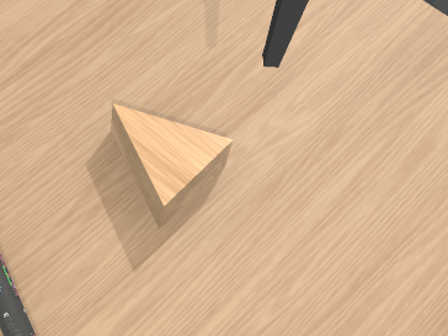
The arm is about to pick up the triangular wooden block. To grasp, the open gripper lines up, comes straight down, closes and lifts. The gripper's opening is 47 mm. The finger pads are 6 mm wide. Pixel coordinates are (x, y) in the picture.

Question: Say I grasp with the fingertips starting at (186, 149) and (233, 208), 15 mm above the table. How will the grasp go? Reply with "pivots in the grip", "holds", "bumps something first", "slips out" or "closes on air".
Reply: bumps something first
